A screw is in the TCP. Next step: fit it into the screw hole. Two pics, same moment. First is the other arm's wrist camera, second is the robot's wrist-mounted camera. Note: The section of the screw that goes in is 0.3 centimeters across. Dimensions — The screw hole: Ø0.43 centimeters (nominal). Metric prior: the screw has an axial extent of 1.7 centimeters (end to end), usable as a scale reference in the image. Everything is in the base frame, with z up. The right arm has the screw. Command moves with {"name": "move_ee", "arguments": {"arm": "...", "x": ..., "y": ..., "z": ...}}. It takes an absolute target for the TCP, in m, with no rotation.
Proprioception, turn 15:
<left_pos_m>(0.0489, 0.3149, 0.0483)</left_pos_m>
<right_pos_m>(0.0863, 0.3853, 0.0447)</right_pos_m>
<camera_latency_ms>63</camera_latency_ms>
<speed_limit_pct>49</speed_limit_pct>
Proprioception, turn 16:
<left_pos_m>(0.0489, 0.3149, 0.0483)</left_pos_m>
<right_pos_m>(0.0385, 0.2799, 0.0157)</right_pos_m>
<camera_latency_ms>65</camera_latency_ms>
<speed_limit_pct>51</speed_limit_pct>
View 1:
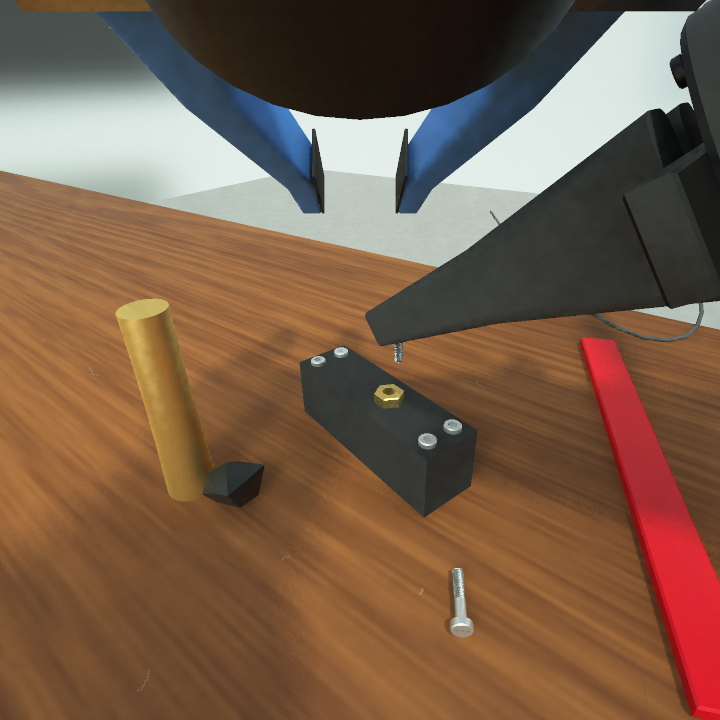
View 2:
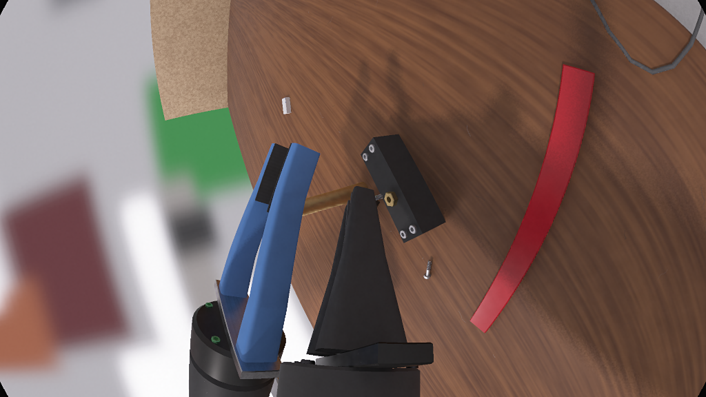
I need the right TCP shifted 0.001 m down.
{"name": "move_ee", "arguments": {"arm": "right", "x": 0.0385, "y": 0.2799, "z": 0.0147}}
